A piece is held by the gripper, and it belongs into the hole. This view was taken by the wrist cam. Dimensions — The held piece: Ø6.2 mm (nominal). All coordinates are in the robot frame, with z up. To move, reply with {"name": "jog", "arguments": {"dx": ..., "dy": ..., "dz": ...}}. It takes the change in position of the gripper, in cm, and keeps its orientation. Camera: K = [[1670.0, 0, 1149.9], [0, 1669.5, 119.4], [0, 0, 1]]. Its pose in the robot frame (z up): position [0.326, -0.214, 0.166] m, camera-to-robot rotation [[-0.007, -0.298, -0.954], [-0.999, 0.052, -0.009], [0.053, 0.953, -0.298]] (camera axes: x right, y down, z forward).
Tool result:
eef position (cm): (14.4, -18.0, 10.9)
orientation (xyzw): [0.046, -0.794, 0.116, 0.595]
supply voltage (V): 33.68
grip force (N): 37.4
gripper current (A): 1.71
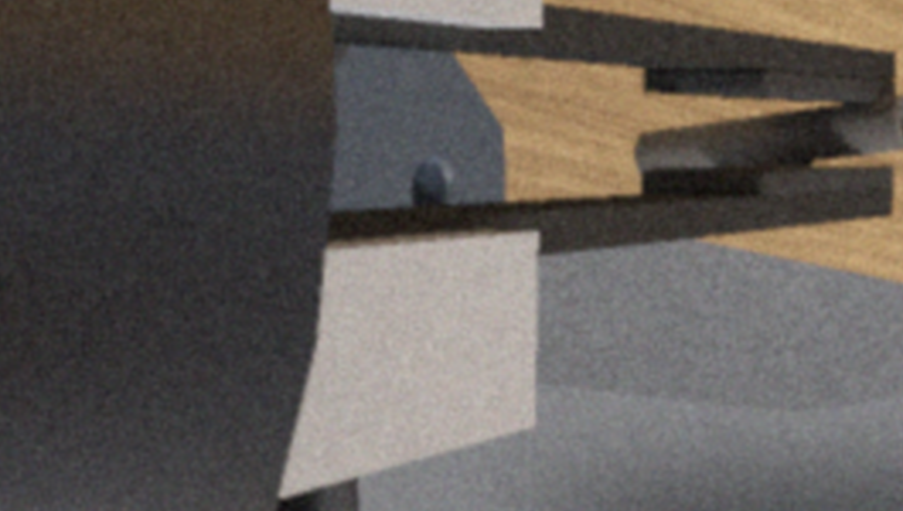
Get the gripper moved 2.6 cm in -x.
{"name": "jog", "arguments": {"dx": -2.6, "dy": 0.0, "dz": 0.0}}
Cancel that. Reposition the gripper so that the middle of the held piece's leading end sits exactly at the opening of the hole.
{"name": "jog", "arguments": {"dx": -0.2, "dy": 2.5, "dz": 0.2}}
